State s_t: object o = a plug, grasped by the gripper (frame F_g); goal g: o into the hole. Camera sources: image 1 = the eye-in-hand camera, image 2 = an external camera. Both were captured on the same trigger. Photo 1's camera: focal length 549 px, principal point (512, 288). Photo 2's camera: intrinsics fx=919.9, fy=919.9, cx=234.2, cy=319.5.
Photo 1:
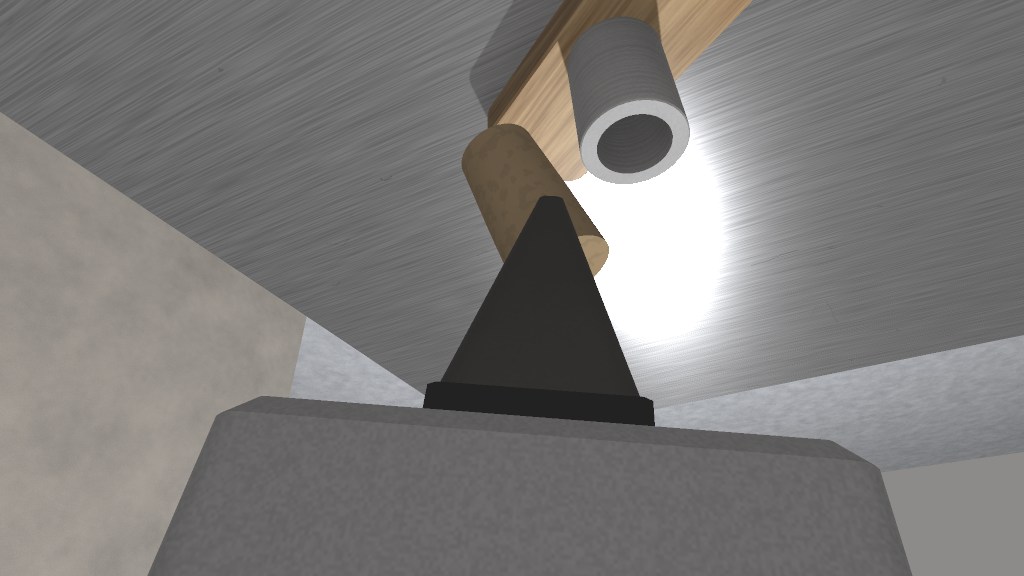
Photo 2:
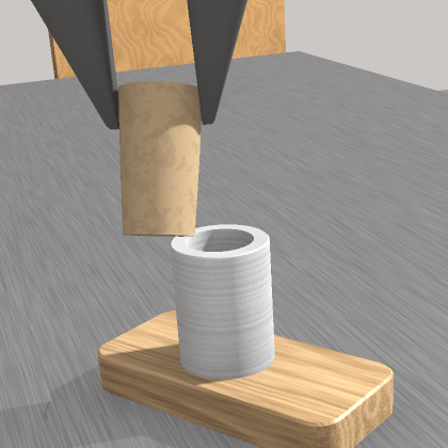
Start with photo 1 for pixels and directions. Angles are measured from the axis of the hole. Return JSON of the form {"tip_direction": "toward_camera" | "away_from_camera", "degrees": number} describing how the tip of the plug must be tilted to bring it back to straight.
{"tip_direction": "away_from_camera", "degrees": 6.5}
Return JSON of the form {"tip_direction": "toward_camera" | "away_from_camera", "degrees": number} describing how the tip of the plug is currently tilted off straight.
{"tip_direction": "toward_camera", "degrees": 6.5}
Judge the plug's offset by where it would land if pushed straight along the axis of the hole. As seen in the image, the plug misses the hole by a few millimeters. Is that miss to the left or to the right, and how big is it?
To the left, 37.0 mm
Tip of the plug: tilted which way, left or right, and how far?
19.9° to the left
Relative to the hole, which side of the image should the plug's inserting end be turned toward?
Right
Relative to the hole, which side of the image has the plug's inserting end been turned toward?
Left
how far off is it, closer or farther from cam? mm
closer, 18.6 mm
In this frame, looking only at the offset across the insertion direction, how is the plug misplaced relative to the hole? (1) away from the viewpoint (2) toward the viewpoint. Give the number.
2
